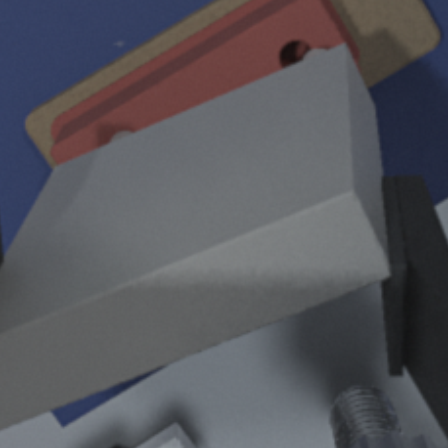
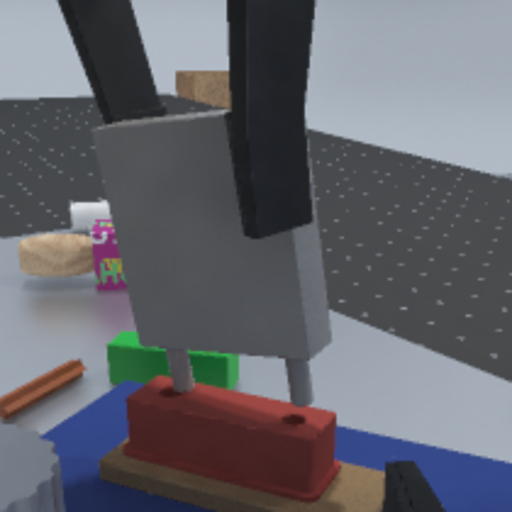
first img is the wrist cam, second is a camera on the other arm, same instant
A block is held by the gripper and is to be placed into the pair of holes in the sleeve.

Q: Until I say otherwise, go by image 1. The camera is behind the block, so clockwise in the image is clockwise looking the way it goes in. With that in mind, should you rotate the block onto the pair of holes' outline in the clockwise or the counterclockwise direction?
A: Rotate it in the counterclockwise direction.
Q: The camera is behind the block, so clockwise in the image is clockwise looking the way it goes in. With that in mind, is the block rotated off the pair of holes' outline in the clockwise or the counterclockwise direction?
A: It's rotated off in the clockwise direction.
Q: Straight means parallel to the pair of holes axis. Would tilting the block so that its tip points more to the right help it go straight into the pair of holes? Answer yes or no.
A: no
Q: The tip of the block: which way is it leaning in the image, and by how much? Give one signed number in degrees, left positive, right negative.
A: -6°
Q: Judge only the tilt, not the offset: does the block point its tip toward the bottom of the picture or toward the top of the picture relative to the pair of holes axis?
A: Up
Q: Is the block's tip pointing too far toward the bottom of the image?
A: No
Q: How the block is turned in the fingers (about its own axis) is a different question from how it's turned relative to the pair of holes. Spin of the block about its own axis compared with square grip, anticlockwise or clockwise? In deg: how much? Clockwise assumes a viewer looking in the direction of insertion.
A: 24° anticlockwise
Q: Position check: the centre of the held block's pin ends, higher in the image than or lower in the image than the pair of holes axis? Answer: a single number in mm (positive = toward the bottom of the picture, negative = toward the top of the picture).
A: -2.1
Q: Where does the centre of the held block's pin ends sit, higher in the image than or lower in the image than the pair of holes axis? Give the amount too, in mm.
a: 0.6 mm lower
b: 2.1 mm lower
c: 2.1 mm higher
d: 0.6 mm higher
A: c
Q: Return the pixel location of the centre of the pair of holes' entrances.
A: (206, 111)
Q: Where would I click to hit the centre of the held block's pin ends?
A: (221, 104)
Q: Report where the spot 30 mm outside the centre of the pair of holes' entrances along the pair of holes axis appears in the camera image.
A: (207, 155)
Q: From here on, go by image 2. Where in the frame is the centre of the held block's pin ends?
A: (241, 395)
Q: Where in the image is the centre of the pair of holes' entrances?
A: (229, 404)
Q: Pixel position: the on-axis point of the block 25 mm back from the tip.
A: (226, 312)
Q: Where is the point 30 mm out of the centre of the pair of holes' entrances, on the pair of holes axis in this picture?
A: (228, 305)
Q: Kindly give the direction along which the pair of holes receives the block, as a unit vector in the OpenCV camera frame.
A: [-0.01, 0.90, 0.43]
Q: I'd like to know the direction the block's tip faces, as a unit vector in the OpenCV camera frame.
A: [0.15, 0.90, 0.40]
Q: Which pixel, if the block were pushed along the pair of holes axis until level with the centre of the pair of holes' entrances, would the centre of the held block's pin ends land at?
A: (241, 406)
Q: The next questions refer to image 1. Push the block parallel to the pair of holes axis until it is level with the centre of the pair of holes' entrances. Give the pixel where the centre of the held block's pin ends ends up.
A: (221, 100)
